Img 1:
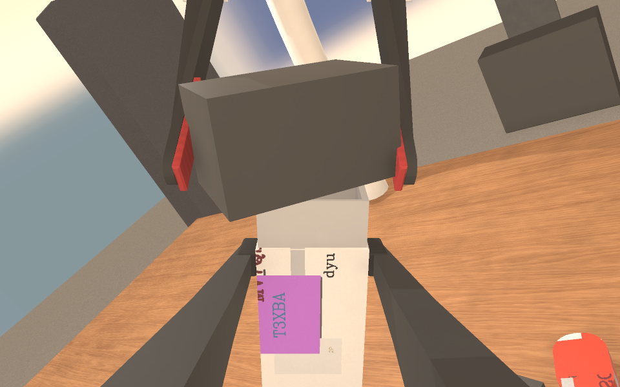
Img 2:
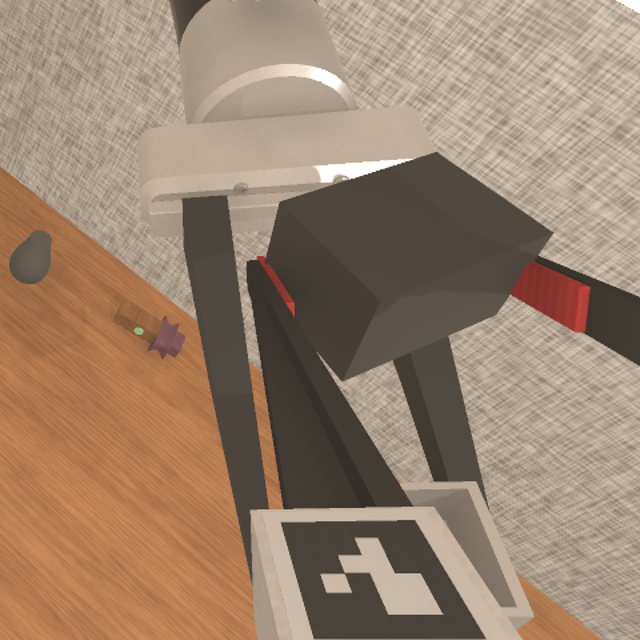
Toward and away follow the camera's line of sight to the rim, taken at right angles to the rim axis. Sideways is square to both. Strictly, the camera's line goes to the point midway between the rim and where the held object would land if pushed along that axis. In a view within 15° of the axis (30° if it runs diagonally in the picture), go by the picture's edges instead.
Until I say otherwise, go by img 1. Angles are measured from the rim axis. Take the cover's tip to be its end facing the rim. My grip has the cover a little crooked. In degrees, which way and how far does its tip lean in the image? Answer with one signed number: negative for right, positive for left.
-6°

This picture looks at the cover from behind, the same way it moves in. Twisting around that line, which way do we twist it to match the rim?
Clockwise.

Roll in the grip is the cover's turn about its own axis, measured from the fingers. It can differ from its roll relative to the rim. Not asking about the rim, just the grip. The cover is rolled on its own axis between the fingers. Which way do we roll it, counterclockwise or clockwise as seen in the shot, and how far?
Clockwise, 25°

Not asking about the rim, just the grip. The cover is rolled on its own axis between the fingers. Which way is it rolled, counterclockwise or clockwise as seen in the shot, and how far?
Counterclockwise, 25°

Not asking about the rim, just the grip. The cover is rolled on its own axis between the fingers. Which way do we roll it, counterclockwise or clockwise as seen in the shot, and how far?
Clockwise, 25°

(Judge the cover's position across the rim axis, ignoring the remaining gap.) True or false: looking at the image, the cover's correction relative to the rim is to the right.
True

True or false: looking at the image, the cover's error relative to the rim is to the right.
False

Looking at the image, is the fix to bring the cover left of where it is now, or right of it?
The fix is to bring it right.

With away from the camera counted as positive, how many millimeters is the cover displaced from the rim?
-48.0 mm

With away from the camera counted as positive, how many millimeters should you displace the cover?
48.0 mm
